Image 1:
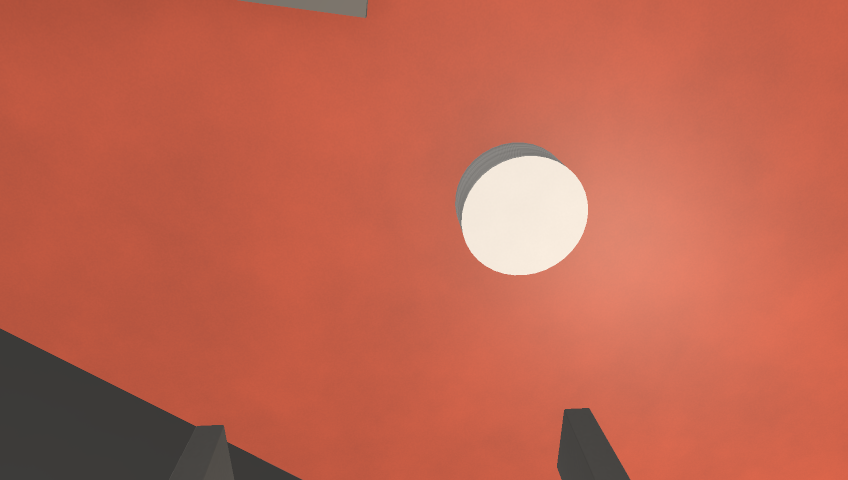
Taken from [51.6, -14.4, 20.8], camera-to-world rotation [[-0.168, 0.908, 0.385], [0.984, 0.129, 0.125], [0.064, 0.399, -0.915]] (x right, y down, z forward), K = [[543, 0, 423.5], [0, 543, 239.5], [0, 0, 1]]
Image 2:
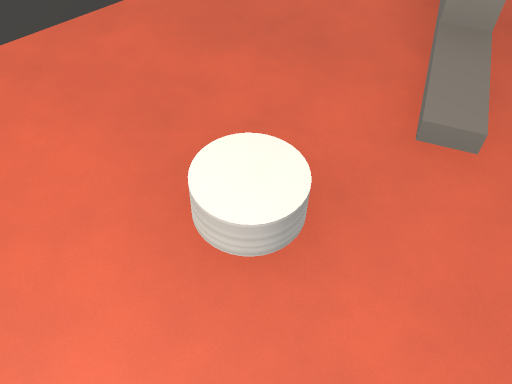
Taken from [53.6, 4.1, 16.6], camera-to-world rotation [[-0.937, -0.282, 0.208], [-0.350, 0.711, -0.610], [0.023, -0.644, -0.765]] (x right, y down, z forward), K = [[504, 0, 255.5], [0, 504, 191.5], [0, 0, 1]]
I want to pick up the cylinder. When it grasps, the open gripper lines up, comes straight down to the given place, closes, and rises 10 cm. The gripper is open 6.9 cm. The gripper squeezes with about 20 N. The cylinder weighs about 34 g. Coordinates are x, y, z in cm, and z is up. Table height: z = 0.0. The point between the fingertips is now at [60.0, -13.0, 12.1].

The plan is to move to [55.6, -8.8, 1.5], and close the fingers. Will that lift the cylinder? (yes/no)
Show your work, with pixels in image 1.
Open fingertips: [427, 148] and [613, 145]
Their height above the table: 1.5 cm
Way in: clear.
The fingers overlap it by 0.6 cm from their tips.
They only catch its edge, so the first finger pushes it aside.
Answer: no
